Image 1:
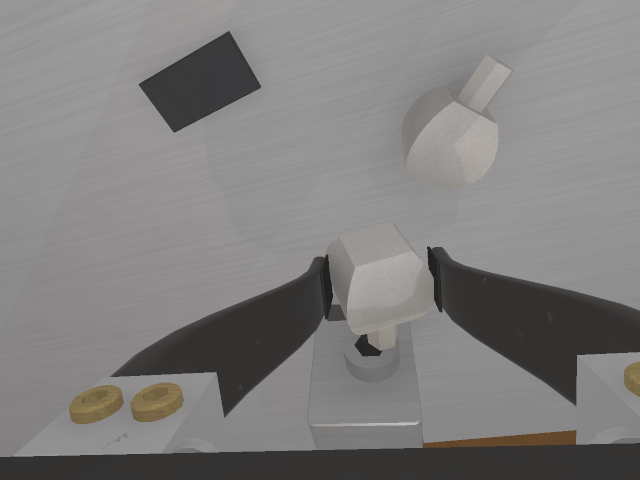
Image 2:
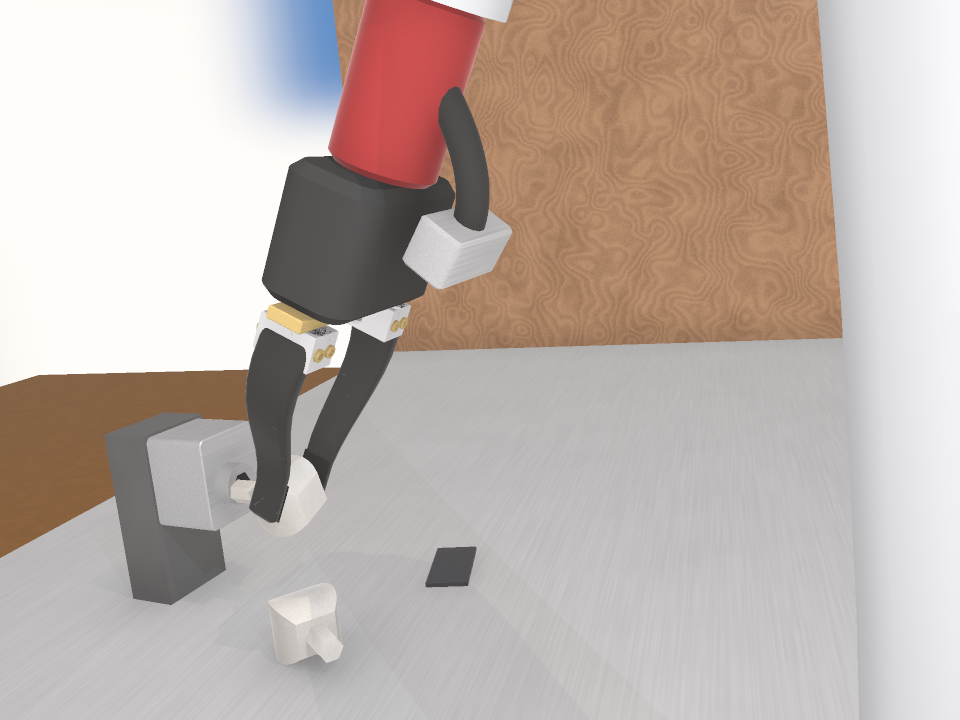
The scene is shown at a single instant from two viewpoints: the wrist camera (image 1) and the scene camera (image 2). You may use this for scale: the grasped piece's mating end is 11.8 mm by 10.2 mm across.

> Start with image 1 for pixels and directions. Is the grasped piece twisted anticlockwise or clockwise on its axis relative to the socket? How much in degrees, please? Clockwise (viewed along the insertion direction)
anticlockwise, 18 deg
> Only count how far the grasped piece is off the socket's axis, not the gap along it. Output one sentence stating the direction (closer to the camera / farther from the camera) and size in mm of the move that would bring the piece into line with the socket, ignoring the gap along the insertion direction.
Move it 1.9 mm closer to the camera.
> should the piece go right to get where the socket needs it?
no
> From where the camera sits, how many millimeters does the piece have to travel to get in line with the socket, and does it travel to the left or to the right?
4.9 mm, to the left
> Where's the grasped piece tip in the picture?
[382, 339]
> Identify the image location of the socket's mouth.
[370, 344]
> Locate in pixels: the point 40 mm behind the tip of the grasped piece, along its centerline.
[375, 260]
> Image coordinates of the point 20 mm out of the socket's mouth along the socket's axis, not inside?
[366, 308]
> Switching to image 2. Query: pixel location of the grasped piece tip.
[237, 490]
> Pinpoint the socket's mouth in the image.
[242, 483]
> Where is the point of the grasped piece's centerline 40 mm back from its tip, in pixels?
[300, 496]
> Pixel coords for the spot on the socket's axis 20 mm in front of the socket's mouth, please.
[273, 486]
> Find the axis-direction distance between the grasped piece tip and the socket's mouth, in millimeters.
0.1 mm
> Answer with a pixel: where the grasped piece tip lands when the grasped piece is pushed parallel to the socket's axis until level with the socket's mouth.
[236, 490]
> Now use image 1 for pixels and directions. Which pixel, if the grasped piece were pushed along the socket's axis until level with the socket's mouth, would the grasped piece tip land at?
[382, 339]
